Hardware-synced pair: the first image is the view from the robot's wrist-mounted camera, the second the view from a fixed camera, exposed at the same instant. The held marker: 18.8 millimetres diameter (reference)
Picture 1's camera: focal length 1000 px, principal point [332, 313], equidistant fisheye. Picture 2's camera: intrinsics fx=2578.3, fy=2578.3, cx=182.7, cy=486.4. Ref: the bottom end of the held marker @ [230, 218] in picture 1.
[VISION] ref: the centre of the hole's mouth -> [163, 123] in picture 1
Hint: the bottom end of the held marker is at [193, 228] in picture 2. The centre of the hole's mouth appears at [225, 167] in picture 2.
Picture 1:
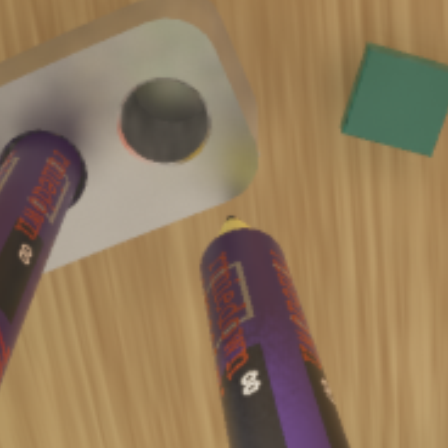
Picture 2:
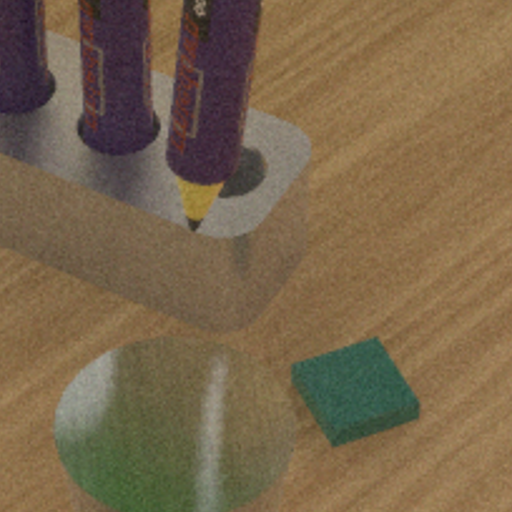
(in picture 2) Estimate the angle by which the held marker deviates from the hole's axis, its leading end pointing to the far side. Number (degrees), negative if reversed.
4.2
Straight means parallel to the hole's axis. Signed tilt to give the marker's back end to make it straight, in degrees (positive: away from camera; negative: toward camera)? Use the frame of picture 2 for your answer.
+4.2°
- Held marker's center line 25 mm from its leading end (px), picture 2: [201, 164]
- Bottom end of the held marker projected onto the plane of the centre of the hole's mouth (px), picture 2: [193, 239]
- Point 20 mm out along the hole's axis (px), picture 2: [225, 112]
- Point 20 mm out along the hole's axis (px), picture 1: [156, 152]
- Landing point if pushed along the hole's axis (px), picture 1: [231, 211]
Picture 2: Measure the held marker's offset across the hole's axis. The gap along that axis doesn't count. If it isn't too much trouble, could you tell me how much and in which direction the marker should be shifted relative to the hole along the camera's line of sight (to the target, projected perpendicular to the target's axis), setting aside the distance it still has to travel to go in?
27 mm away from the camera
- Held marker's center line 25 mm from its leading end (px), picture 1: [241, 262]
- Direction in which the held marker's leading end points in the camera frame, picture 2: [-0.08, 0.57, 0.82]
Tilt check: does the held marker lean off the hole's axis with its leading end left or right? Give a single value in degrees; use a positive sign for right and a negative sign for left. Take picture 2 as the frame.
-5.0
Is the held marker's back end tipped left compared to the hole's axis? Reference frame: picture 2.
No
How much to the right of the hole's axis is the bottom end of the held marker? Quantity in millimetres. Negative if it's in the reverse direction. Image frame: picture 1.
19
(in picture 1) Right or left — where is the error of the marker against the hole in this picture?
Right
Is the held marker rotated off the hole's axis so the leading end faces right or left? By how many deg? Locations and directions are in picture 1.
6.2° left
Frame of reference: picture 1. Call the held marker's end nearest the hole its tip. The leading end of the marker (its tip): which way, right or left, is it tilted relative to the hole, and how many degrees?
Left, 6.2°
